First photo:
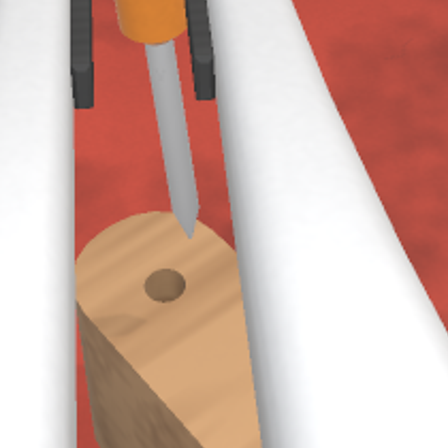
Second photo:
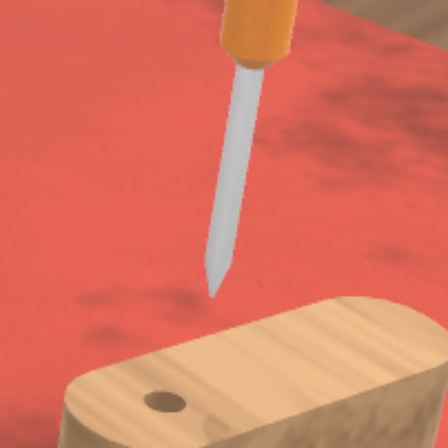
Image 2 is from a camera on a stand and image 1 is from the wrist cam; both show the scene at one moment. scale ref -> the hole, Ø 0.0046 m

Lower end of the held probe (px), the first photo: x=190, y=237
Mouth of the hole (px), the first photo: x=164, y=285
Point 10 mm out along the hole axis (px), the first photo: x=157, y=218
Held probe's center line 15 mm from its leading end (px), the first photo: x=172, y=127
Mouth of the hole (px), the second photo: x=164, y=401
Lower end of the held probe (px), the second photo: x=212, y=296
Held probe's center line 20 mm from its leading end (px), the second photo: x=240, y=124
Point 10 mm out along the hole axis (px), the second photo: x=177, y=318
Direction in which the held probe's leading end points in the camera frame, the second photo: [-0.16, 0.83, 0.54]
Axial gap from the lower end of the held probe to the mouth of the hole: 11.1 mm
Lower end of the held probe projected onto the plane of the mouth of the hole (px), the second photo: x=197, y=388
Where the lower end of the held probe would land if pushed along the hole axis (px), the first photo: x=197, y=312
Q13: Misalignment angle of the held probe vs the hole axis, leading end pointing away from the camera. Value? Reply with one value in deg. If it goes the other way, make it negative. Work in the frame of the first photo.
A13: -0.3
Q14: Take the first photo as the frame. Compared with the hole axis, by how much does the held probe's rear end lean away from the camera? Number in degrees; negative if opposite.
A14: 0.3
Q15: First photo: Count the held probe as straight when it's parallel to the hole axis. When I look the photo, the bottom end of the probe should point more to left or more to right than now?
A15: left
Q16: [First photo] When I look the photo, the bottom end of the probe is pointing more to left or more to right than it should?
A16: right
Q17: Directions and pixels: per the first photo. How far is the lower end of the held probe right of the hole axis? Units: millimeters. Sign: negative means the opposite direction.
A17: 3.2
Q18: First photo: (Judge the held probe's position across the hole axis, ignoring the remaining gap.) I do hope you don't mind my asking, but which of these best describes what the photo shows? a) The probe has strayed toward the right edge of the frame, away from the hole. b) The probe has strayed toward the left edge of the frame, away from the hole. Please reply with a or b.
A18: a
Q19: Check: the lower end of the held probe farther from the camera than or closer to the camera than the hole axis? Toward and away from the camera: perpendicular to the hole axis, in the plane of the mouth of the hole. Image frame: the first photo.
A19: Closer
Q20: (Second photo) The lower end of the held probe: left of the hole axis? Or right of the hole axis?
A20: Right
